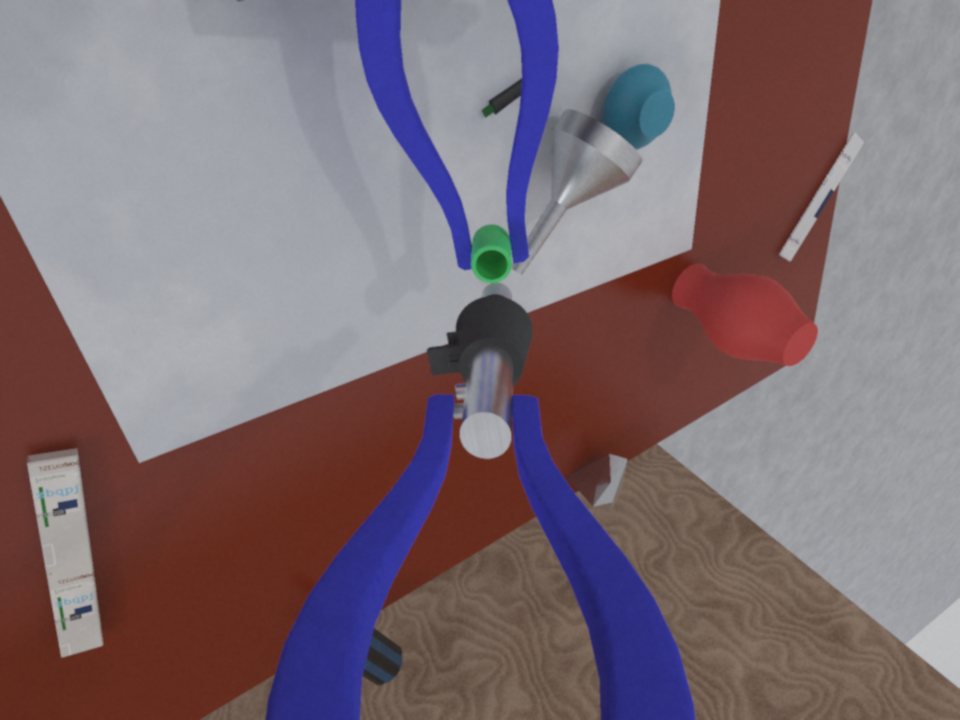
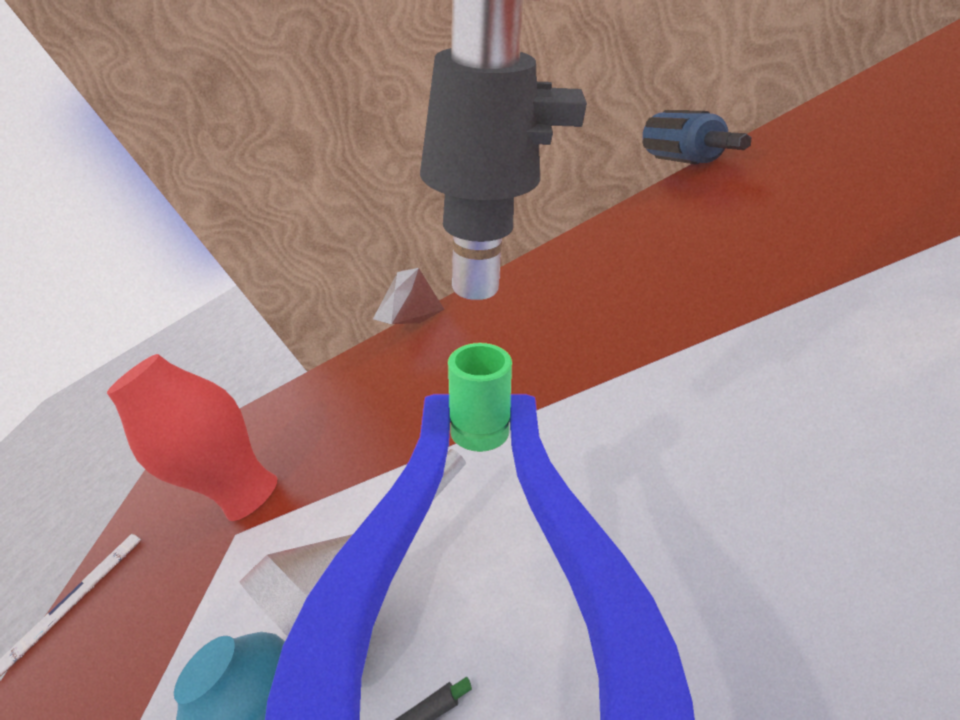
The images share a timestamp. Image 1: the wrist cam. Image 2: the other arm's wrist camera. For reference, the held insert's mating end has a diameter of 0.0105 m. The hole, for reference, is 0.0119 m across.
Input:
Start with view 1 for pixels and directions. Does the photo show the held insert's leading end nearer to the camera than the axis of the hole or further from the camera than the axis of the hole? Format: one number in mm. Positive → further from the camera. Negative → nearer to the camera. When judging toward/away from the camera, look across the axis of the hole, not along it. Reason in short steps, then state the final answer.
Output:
View 1: tip at [496, 295], hole at [491, 265]
View 2: tip at [475, 287], hole at [479, 360]
Let g be the gap along the axis, d the offset away from view 1's camera, and s the offset to the right in view 1
s ≈ 1.6 mm
In view 1 it looks 10.6 mm out along the axis: 0.39 g + 0.92 d - 0.01 s = 10.6
In view 2 it looks 16.5 mm out along the axis: 0.81 g + 0.59 d + 0.07 s = 16.5
Solving: g = 17.1 mm, d = 4.3 mm
=> 4.3

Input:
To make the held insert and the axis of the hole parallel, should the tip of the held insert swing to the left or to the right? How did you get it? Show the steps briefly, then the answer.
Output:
Tip at [496, 295]
50 mm back along its center line: [490, 368]
If it were straight, that would be at [499, 372]
The difference has a component of 8.1 px to the left
At about 3.52 px/mm, that's 8.1 / 3.52 = 2.3 mm
Its back end leans asin(2.3 / 50) = 3° that way, so its tip points to the right
=> Left

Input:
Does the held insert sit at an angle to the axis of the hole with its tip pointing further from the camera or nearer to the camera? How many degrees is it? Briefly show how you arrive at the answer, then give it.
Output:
If it were straight, the held insert would be seen about 26° from end-on
It's seen about 24° from end-on
Its back end leans 26 - 24 = 2° nearer to the camera, so its tip points further from the camera
=> 2° further

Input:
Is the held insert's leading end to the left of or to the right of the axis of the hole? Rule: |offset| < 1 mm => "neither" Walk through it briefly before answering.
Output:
Tip at [496, 295], hole at [491, 265]
Gap along the axis ≈ 17.2 mm
Pushed straight in, it lands at [496, 275]
Its miss has a component of 4.3 px to the right
Scale that way ≈ 2.71 px/mm
Offset = 4.3 / 2.71 = 1.6 mm
=> Right
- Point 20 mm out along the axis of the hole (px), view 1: [492, 288]
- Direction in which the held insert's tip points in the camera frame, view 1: [0.06, -0.50, 0.87]
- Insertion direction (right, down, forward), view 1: [0.01, -0.52, 0.85]
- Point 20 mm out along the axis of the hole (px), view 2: [479, 286]
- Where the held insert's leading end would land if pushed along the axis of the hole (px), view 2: [475, 349]
